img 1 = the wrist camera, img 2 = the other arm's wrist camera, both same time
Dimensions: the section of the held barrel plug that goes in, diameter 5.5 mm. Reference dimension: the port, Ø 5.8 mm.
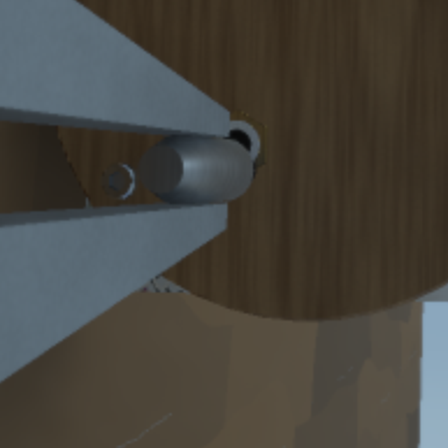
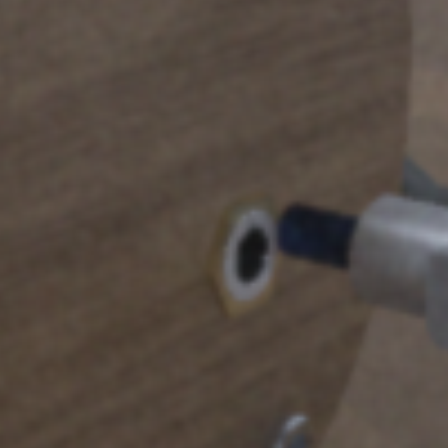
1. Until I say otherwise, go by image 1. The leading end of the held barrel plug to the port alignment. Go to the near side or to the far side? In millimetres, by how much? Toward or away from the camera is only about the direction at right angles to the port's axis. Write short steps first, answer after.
Image 1: leading end at x=243, y=170, port at x=236, y=144
Image 2: leading end at x=285, y=227, port at x=251, y=255
Let g be the gap along the axis, d the offset away from image 1's camera, and s the offset downward in image 1
s ≈ 4.6 mm
In image 1 it looks -1.7 mm out along the axis: 0.31 g + 0.95 d - 0.04 s = -1.7
In image 2 it looks 2.7 mm out along the axis: 0.84 g + 0.19 d + 0.51 s = 2.7
Solving: g = 0.8 mm, d = -1.9 mm
So: Far side, 1.9 mm
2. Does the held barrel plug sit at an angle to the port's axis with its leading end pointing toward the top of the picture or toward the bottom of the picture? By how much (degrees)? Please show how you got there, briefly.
Leading end at x=243, y=170
30 mm back along its center line: x=182, y=169
If it were straight, that would be at x=182, y=169
The difference has a component of 0.0 px toward the top of the picture
At about 6.6 px/mm, that's 0.0 / 6.6 = 0.0 mm
Its tail end leans asin(0.0 / 30) = 0° that way
So: 0 degrees
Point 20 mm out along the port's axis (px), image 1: x=197, y=141
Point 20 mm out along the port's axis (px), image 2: x=426, y=298
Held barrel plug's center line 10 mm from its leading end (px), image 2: x=370, y=248
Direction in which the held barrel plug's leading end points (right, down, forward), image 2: [-0.81, -0.13, 0.58]
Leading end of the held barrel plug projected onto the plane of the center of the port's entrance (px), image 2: x=278, y=226
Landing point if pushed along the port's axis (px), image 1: x=244, y=170
